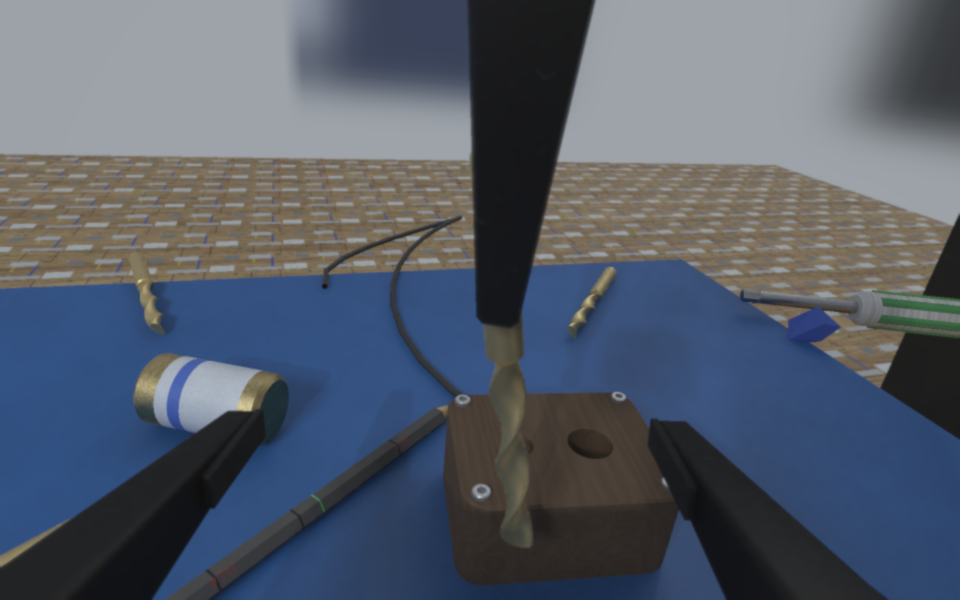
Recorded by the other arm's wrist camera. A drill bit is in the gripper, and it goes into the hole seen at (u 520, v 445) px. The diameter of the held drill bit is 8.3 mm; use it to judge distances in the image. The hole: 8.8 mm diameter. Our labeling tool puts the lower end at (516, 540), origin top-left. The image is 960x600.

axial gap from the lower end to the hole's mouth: 4.5 mm
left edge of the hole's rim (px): (506, 443)
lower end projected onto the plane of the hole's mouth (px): (515, 553)
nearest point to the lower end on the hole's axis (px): (521, 434)
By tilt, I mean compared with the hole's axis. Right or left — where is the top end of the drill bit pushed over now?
It is pushed over to the left.
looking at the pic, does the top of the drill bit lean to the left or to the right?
left
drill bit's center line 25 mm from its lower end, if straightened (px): (528, 462)
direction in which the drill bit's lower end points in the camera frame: [0.07, 0.90, 0.42]
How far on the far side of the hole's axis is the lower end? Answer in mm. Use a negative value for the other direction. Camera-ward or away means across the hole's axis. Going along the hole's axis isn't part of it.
-41.9
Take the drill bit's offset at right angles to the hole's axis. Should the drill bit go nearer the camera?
No
